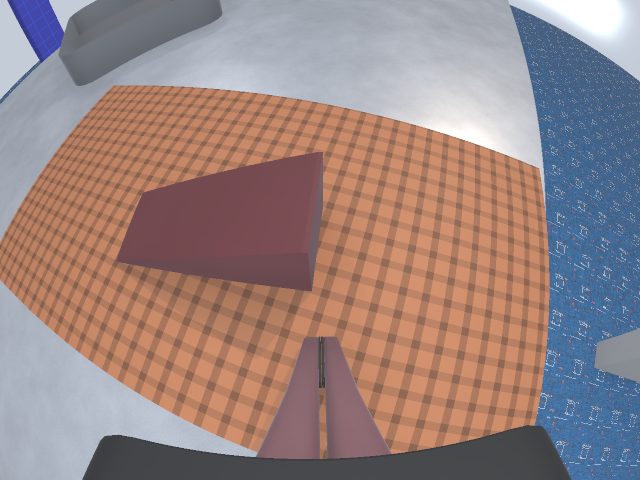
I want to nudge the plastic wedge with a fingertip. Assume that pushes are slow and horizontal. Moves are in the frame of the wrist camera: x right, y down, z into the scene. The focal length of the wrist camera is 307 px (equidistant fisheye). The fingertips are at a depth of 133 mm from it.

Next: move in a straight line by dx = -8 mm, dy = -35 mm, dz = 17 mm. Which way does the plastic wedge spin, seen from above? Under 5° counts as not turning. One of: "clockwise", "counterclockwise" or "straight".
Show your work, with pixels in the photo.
The push goes from [320, 339] to [305, 260].
In the photo, it goes mostly up.
The center of mass is at [234, 225]. Projected to the push's height, it's at [239, 235].
The push's line passes right of the center of mass.
Pushing up, right of the center of mass, turns it counterclockwise.
Answer: counterclockwise
